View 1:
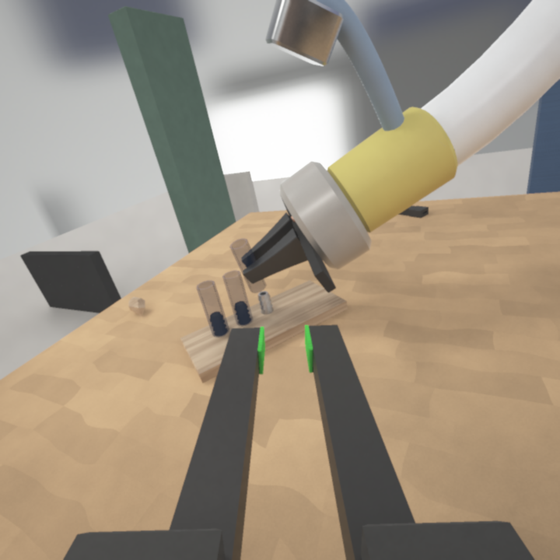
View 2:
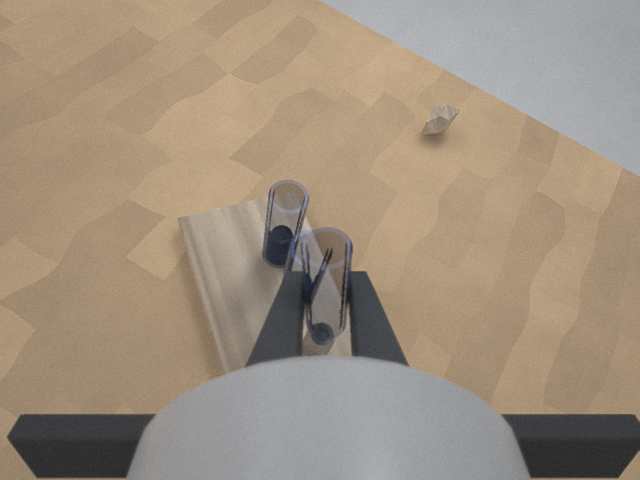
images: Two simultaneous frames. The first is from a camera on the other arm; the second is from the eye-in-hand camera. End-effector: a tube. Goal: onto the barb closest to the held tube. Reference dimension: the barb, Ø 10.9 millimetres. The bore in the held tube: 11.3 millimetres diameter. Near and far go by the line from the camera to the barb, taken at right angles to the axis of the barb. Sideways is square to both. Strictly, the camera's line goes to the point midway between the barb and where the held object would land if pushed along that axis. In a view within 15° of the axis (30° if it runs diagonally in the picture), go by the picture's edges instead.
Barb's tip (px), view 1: (263,293)
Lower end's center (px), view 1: (258,287)
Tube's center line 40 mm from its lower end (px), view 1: (240,247)
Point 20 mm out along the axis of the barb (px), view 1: (257,272)
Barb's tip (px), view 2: (322,334)
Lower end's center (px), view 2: (326,321)
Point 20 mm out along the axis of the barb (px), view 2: (332,315)
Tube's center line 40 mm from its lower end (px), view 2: (326,255)
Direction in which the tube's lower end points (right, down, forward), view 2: [0.00, 0.61, 0.79]
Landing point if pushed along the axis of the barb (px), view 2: (323,326)
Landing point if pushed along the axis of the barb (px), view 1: (259,294)
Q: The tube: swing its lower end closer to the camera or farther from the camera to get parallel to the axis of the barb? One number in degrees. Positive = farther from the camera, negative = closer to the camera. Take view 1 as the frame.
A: -9
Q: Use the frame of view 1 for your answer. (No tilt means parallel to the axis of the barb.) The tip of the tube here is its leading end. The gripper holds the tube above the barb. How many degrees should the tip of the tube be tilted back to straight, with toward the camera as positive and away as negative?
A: +9°
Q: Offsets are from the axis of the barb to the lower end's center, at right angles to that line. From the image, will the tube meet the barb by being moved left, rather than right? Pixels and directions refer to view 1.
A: No
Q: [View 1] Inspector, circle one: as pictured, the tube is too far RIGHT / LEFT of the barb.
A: Left
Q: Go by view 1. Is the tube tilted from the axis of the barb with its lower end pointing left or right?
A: Right
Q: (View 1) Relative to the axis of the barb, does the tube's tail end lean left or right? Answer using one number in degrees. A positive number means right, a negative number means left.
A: -8
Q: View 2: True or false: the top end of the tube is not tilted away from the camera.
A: False
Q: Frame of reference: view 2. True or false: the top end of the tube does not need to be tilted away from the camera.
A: True
